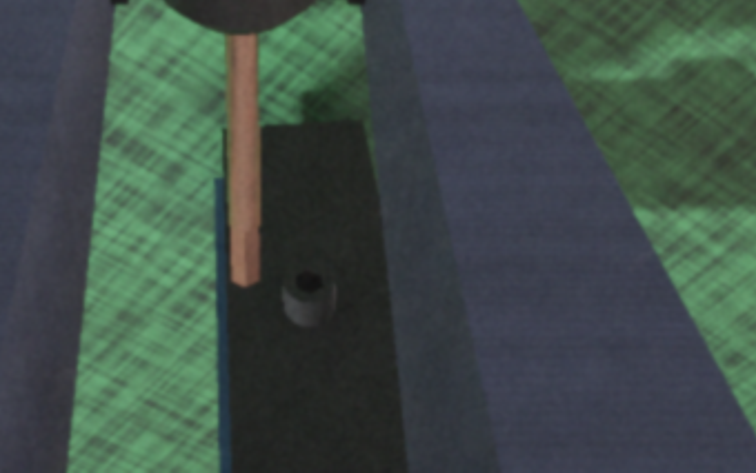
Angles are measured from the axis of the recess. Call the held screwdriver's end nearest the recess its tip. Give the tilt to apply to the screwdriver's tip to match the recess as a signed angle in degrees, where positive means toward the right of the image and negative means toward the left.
+1.8°
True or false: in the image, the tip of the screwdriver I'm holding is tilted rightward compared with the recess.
False
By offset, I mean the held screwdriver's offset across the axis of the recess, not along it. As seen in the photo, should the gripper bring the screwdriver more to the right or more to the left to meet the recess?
It should bring it more to the right.
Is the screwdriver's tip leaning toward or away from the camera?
It's leaning toward the camera.
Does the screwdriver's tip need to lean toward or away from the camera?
It needs to lean away from the camera.
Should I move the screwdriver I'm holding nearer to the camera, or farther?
I should move it farther.
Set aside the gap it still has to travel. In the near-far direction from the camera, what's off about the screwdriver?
It's too near the camera.
